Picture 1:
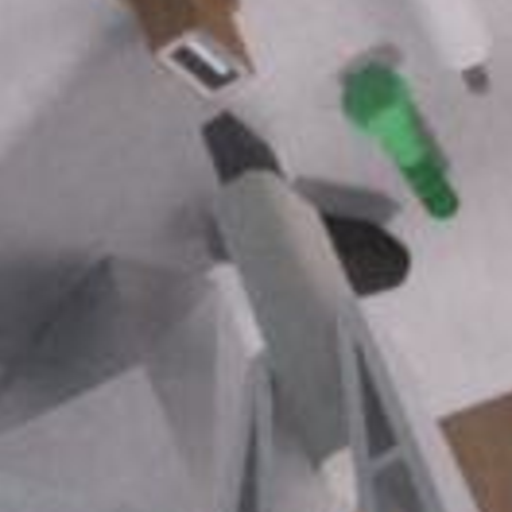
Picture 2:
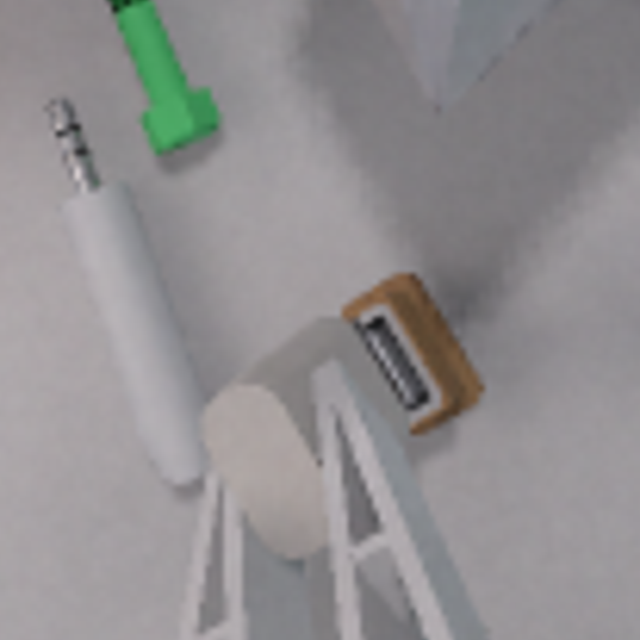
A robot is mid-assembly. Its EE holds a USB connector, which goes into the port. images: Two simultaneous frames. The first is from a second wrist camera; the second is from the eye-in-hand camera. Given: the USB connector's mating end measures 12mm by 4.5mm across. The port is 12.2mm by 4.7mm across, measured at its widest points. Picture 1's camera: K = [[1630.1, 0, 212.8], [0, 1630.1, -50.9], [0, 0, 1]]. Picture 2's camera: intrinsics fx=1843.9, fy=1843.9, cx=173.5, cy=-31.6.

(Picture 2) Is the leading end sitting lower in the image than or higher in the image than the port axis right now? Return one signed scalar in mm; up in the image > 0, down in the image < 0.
0.9
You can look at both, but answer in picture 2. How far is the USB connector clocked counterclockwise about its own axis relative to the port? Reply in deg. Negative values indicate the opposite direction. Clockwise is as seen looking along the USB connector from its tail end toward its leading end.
0
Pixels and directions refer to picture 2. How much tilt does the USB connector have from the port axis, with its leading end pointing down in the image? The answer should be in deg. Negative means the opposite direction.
-4
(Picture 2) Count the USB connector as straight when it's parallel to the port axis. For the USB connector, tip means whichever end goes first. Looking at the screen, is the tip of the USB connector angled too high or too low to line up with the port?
Too high
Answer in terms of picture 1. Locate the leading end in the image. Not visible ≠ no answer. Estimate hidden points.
(236,138)
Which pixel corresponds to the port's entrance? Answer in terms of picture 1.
(205,64)
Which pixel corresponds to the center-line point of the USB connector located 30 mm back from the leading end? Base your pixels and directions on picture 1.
(312,324)
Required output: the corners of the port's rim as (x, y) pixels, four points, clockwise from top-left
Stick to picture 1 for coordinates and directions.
(166,54), (196,35), (241,75), (213,93)
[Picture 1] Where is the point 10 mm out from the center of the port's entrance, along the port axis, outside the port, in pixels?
(227,121)
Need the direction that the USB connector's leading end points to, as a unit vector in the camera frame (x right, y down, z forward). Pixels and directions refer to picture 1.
[-0.28, -0.64, 0.72]
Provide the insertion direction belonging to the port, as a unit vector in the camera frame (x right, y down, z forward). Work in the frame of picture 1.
[-0.29, -0.68, 0.67]
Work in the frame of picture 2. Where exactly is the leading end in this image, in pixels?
(368,369)
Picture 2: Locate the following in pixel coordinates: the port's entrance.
(392,365)
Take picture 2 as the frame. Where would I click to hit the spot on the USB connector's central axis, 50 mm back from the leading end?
(271,470)
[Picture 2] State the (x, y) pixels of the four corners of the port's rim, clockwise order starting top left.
(350,332), (382,313), (433,399), (402,418)
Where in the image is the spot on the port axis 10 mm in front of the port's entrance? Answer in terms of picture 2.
(376,375)
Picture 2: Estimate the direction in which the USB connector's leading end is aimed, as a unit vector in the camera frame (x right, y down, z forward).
[0.28, 0.02, 0.96]
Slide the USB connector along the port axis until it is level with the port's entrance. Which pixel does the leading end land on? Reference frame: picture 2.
(387,358)
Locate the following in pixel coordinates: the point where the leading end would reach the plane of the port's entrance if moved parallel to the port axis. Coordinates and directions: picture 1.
(208,68)
